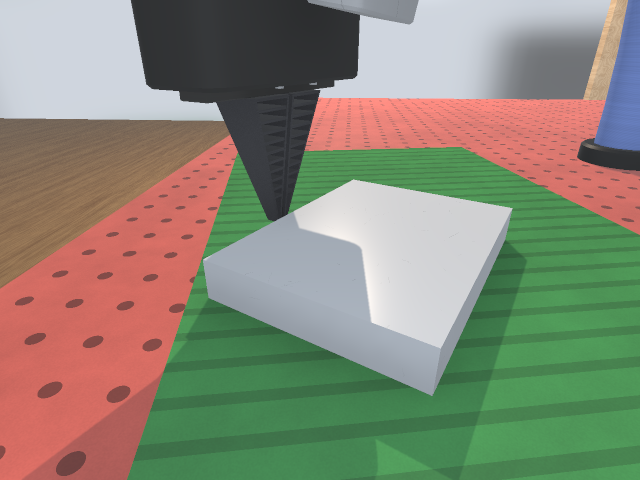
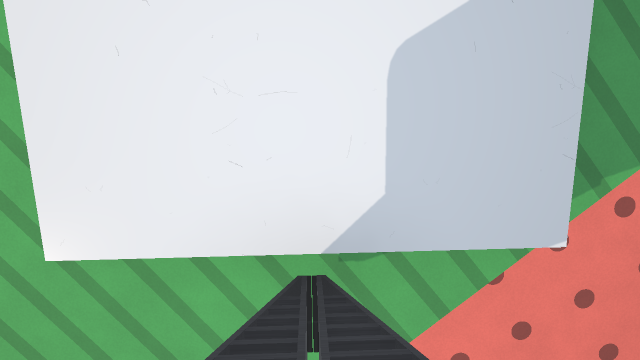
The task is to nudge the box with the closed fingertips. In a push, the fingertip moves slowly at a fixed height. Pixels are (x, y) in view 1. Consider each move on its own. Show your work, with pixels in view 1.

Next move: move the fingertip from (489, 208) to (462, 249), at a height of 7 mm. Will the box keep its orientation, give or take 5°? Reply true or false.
Center of mass: (378, 247)
Looking along the push, its line passes 43 mm left of the center of mass.
Pushing on the left turns it clockwise.
Answer: false

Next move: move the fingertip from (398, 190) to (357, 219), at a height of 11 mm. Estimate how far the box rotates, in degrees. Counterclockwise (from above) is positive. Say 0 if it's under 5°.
Center of mass: (378, 247)
Looking along the push, its line passes 33 mm right of the center of mass.
Pushing on the right turns it counterclockwise.
Answer: 12

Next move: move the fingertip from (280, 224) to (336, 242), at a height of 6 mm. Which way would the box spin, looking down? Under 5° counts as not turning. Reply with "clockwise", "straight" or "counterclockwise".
Center of mass: (378, 247)
Looking along the push, its line passes 1 mm left of the center of mass.
That leaves almost no lever to turn it.
Answer: straight

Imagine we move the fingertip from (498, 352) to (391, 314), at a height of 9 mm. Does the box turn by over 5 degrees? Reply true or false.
Center of mass: (378, 247)
Looking along the push, its line passes 55 mm left of the center of mass.
Pushing on the left turns it clockwise.
Answer: true

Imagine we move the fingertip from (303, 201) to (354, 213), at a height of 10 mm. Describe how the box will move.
Center of mass: (378, 247)
Looking along the push, its line passes 47 mm left of the center of mass.
Pushing on the left turns it clockwise.
Answer: It slides, and turns clockwise by about 10° (seen from above).
